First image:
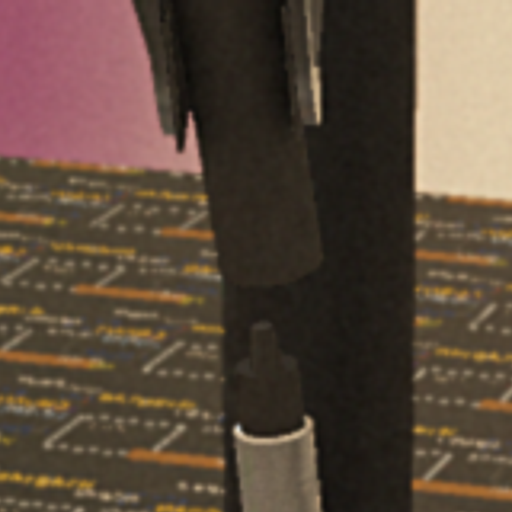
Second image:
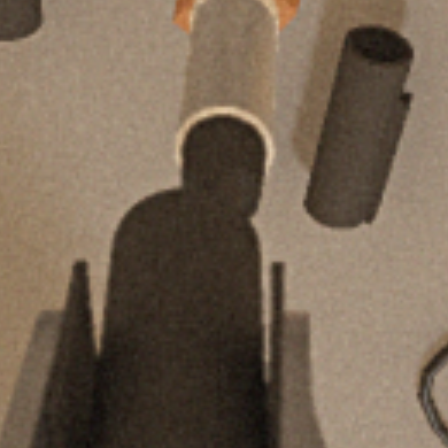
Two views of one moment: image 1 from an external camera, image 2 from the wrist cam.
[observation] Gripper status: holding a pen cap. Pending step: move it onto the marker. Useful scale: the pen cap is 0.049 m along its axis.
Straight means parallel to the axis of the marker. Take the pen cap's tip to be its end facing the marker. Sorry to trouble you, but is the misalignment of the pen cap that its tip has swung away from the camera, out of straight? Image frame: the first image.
Yes

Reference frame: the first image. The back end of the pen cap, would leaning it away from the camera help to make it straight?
Yes

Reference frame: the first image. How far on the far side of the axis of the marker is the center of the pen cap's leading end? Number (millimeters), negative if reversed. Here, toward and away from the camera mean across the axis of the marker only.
-4.8

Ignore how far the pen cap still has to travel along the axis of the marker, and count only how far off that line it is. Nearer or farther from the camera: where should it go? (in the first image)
farther

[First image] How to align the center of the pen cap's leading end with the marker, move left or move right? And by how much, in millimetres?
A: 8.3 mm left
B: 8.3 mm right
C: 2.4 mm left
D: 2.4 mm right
C

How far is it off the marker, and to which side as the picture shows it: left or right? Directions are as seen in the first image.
2.4 mm to the right

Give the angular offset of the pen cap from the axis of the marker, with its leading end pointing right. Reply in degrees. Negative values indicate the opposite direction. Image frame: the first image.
+3

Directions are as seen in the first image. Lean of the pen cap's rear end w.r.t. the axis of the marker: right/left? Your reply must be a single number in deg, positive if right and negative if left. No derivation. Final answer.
-3
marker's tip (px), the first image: (261, 325)
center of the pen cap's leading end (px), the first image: (271, 264)
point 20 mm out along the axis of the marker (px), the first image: (248, 205)
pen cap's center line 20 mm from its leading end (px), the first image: (251, 145)
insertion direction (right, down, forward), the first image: [0.08, 0.86, 0.50]
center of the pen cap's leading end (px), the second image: (186, 252)
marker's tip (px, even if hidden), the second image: (218, 227)
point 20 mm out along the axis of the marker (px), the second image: (209, 331)
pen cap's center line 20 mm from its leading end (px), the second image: (182, 355)
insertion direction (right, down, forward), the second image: [0.00, -0.64, 0.77]
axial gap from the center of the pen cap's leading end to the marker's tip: 11.9 mm
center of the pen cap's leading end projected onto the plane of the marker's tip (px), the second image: (192, 194)
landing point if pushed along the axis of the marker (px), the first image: (278, 335)

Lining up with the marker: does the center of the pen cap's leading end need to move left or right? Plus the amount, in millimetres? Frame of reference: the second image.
3.3 mm right

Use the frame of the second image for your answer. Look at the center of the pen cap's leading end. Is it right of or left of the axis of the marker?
left
